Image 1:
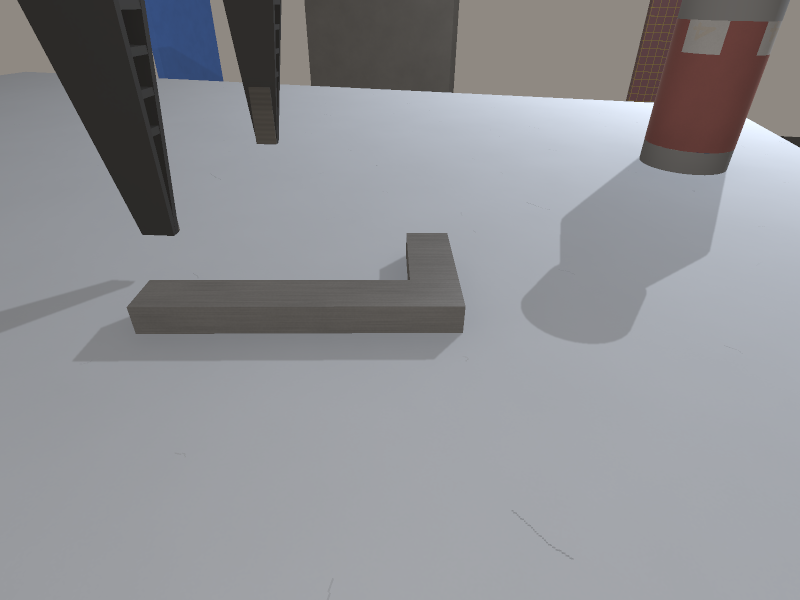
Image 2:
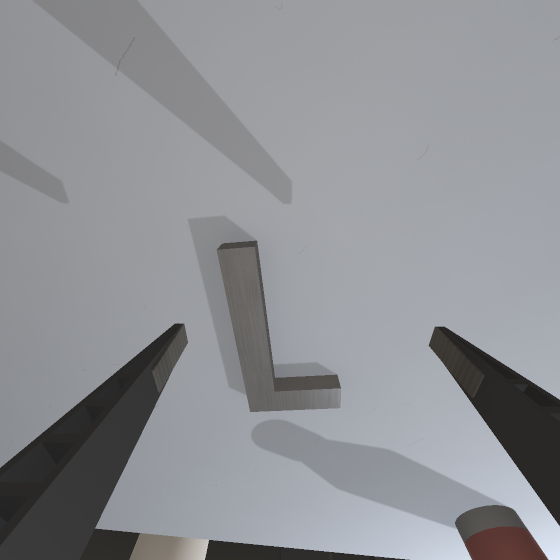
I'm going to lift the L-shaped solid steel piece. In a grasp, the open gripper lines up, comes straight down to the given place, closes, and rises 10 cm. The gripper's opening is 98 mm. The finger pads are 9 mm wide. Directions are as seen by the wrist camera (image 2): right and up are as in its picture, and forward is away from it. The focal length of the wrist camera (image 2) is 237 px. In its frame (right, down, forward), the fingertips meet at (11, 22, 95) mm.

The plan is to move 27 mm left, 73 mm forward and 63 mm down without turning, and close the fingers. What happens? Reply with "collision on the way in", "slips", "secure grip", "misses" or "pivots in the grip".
collision on the way in

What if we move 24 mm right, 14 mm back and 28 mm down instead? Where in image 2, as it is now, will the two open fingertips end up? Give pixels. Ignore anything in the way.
(239, 422) and (528, 427)

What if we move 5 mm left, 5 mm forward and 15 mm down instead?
(180, 364) and (412, 368)

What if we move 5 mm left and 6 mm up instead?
(174, 318) and (419, 321)
